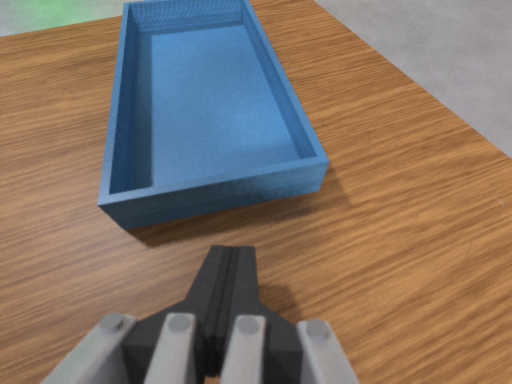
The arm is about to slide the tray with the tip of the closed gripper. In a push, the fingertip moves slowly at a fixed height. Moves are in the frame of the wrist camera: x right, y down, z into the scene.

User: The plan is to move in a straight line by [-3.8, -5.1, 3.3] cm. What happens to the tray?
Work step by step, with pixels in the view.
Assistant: The push goes from [233, 262] to [165, 142].
In the view, it goes mostly up.
The center of mass is at [202, 83]. Projected to the push's height, it's at [199, 70].
The push's line passes left of the center of mass.
Pushing up, left of the center of mass, turns it clockwise.
Answer: It slides, and turns clockwise by about 10° (seen from above).

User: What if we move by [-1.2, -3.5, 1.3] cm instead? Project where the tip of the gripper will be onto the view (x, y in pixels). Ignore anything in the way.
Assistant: [207, 169]
